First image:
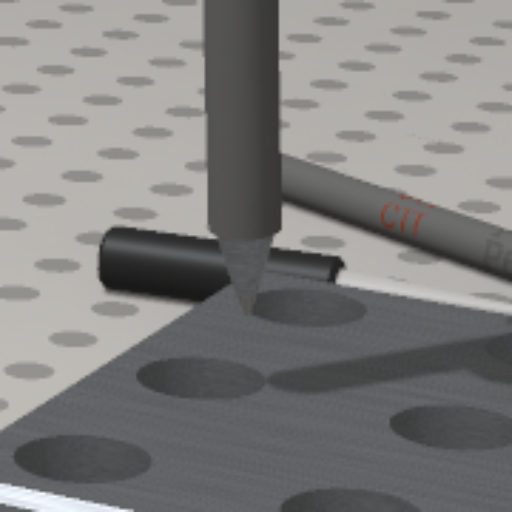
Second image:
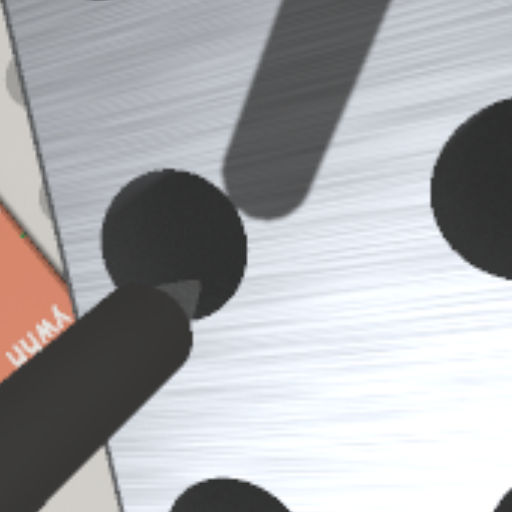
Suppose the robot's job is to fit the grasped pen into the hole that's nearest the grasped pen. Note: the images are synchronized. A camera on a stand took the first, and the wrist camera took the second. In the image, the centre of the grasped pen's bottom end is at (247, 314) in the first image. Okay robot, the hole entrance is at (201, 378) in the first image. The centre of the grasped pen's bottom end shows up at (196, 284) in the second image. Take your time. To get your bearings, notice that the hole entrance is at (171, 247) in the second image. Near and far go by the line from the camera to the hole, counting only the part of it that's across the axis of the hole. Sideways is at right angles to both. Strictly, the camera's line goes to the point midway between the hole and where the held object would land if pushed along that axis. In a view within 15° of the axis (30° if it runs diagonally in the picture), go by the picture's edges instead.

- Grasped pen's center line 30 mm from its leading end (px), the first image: (242, 94)
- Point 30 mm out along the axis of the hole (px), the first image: (211, 157)
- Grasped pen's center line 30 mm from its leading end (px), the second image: (50, 416)
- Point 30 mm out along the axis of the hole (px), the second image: (34, 322)
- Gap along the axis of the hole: 10.7 mm
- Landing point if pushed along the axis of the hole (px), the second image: (236, 259)
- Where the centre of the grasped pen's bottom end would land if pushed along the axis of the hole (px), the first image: (243, 392)
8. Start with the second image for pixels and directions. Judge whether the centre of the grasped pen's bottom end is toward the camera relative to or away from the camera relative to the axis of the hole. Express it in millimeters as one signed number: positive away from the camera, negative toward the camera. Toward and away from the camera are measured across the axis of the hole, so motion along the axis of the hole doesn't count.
-5.7
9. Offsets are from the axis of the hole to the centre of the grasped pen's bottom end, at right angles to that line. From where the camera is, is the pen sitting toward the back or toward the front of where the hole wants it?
front
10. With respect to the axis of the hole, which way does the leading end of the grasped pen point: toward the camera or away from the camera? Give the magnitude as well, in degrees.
Toward, 4 degrees
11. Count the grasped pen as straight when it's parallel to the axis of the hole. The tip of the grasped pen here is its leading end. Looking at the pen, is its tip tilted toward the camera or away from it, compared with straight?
toward
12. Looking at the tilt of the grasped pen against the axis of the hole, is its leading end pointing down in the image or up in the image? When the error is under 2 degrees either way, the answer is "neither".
Up
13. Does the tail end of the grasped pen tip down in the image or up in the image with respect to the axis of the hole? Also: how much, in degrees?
Down, 5 degrees
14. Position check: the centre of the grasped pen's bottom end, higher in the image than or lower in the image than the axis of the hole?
Lower
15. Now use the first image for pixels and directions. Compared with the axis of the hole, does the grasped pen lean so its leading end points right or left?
Right
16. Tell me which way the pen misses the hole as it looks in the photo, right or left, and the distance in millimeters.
Right, 5.5 millimeters
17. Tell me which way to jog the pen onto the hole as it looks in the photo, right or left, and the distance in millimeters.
Left, 5.5 millimeters
